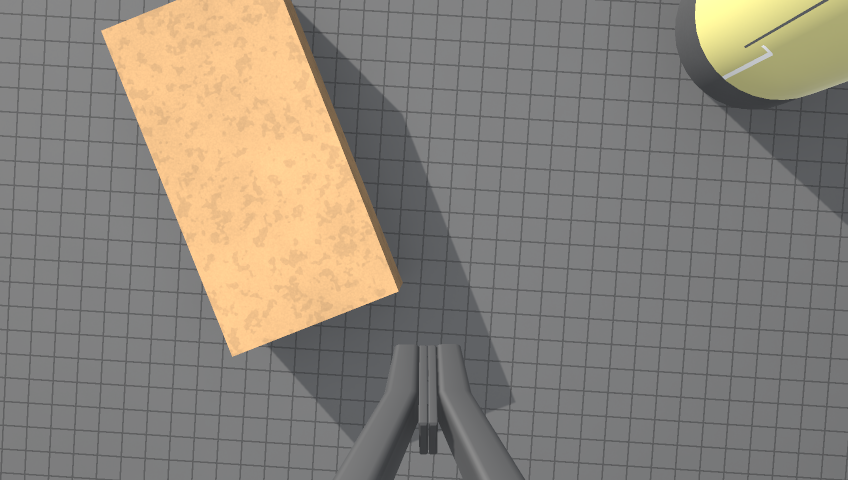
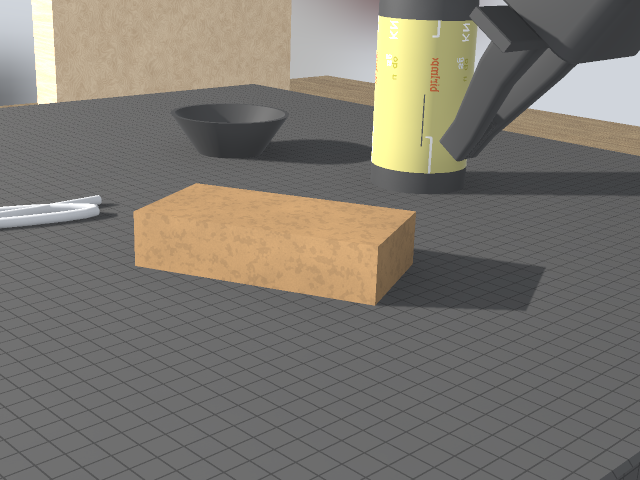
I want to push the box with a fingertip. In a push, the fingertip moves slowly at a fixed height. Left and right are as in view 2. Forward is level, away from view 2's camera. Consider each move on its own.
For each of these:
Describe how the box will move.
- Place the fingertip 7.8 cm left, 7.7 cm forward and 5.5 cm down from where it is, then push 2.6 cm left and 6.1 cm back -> It slides, and turns counterclockwise by about 5° (seen from above).
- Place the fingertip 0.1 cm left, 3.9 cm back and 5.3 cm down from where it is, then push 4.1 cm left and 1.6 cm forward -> It slides along with almost no turn.
